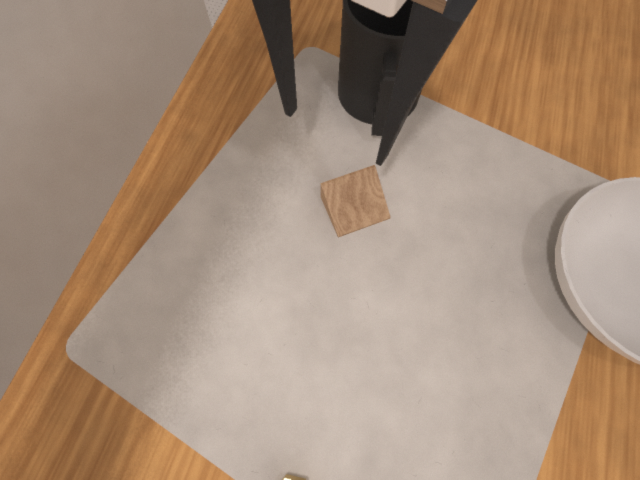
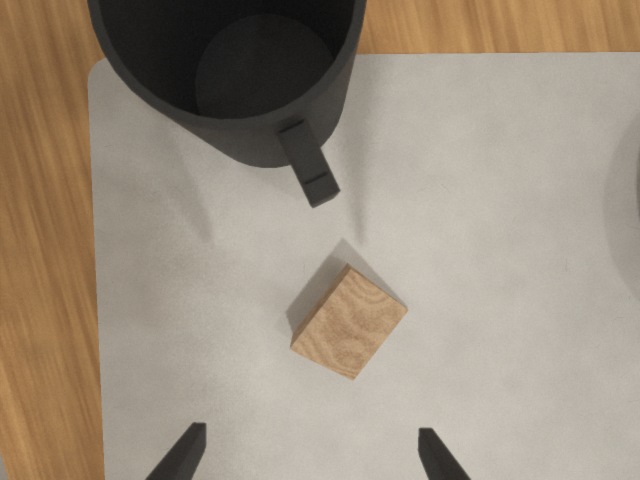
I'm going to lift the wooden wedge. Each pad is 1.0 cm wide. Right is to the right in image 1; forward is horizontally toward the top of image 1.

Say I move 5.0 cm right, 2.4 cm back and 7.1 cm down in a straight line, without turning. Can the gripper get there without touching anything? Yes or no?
Yes
